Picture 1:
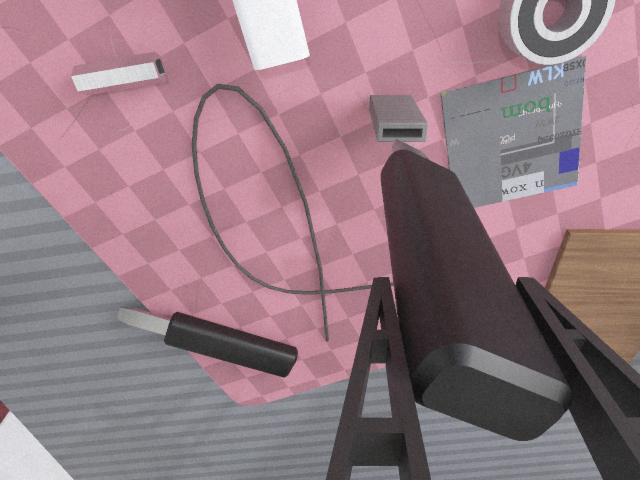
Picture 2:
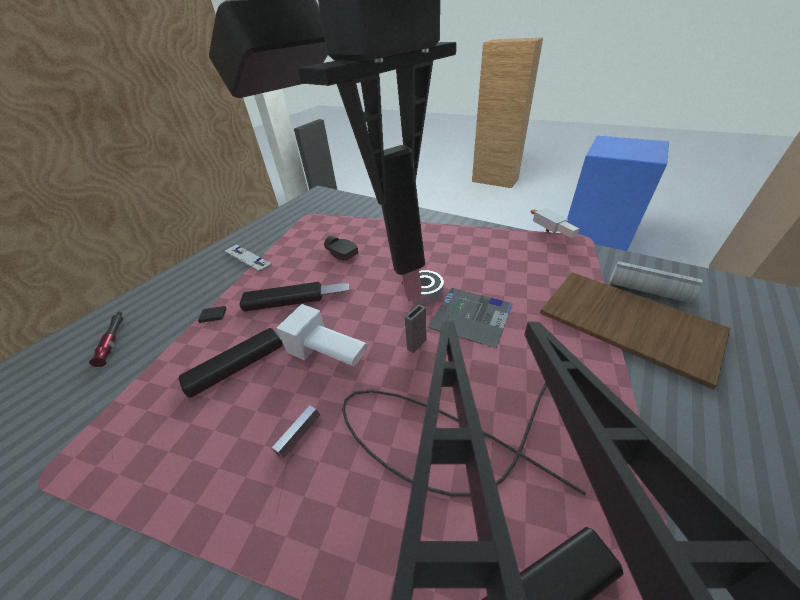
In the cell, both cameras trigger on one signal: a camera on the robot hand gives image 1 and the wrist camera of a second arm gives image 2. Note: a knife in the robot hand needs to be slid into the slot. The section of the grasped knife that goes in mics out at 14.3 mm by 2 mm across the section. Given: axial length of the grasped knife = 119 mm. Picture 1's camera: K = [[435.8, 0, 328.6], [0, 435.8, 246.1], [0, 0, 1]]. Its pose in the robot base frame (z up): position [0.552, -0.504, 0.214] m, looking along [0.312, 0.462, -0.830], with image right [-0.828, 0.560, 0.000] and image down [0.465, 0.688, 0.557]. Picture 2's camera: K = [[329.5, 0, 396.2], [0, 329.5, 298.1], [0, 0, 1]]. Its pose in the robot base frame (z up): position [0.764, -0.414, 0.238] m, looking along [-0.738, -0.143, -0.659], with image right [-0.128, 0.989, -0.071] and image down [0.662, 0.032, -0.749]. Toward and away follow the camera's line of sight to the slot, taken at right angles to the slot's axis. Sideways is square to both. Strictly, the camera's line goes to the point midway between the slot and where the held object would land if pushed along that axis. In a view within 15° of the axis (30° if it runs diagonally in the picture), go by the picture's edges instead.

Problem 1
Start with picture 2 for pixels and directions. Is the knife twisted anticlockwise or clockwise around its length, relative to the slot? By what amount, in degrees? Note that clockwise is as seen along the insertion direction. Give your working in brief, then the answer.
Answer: Across its tip, its midline runs from (408,301) to (420,296)
Matched to the slot, that would run from (410,302) to (418,295)
So it's rolled about 25° clockwise
Answer: 25 deg clockwise
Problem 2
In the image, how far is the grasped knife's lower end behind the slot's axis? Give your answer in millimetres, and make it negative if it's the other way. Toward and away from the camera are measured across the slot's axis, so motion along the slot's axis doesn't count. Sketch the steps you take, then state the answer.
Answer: Picture 2: tip at (414,298), slot at (415,312)
Picture 1: tip at (408,146), slot at (402,133)
Let g be the gap along the axis, d the offset away from picture 2's camera, and s the offset to the right in picture 2
s ≈ -0.1 mm
In picture 2 it looks 10.8 mm out along the axis: 0.72 g + 0.69 d = 10.8
In picture 1 it looks 0.1 mm across the axis (right is positive): 0.97 d + 0.25 s = 0.1
Solving: g = 14.9 mm, d = 0.1 mm
Answer: 0.1
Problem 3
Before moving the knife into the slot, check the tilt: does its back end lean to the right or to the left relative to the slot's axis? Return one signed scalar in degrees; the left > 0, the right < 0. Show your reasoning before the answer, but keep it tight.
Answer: Tip at (414,298)
50 mm back along its center line: (406,248)
If it were straight, that would be at (412,247)
The difference has a component of 5.5 px to the left
At about 1.38 px/mm, that's 5.5 / 1.38 = 4.0 mm
Its back end leans asin(4.0 / 50) = 5° that way, so its tip points to the right
Answer: 5
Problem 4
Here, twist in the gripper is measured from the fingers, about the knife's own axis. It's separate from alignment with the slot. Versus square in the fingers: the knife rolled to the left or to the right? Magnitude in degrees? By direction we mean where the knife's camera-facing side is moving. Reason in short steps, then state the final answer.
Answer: Across its tip, its midline runs from (408,301) to (420,296)
Square in the fingers, that would run from (410,302) to (418,295)
So it's rolled about 25° to the left
Answer: 25 deg left
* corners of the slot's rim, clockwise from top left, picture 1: (383,128), (422,128), (421,137), (382,137)
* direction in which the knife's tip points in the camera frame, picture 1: [0.05, -0.51, 0.86]
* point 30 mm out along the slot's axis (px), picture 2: (414,284)
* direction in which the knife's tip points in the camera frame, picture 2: [0.15, 0.74, 0.66]
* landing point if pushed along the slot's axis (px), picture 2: (415,311)
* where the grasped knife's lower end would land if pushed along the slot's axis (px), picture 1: (402,132)
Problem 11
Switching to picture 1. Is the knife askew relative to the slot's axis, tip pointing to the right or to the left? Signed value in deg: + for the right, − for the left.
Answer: 1
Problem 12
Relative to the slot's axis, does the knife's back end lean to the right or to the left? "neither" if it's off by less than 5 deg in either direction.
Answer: neither
